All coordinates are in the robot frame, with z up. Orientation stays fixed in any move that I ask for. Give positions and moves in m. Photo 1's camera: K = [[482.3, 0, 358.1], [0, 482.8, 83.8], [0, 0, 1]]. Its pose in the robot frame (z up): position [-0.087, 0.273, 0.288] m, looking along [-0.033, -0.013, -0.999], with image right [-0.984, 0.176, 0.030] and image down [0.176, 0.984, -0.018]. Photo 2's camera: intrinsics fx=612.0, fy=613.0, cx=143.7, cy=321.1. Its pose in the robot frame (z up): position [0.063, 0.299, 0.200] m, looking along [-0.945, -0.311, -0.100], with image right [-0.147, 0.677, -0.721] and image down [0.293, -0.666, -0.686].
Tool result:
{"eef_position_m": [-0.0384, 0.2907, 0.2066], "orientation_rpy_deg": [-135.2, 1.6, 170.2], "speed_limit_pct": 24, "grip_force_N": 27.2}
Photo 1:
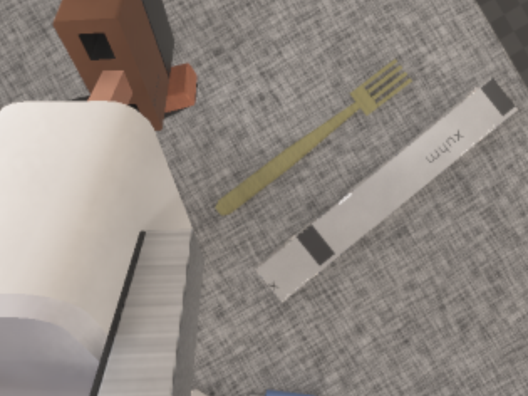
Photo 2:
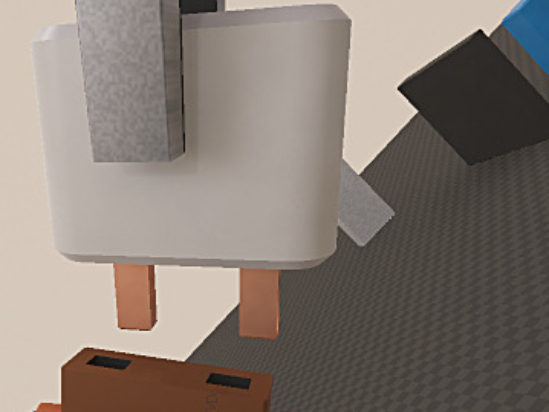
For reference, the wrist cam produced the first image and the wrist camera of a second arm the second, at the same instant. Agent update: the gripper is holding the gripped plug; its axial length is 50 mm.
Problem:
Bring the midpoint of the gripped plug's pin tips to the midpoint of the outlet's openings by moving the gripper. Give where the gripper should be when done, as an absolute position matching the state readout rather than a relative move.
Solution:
[-0.0349, 0.2825, 0.2055]

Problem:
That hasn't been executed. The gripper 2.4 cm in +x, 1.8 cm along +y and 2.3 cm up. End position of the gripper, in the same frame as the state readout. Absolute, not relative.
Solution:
[-0.0144, 0.3087, 0.2296]
